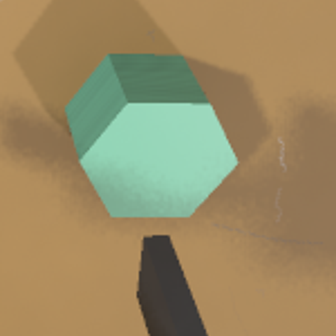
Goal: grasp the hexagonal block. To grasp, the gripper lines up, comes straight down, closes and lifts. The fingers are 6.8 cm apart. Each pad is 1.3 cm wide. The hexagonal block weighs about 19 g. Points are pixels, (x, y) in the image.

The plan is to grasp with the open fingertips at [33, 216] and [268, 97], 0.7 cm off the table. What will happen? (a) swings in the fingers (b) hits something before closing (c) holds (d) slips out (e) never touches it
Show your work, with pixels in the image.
Way in: clear.
The fingers overlap it by 1.6 cm from their tips.
Width at the pads: 3.2 cm
Once gripped, the pads press on it head-on.
Weight: about 19 g
Center of mass: [147, 134], 1.0 cm horizontally from the middle of where it's gripped
The pads can hold that.
Answer: c
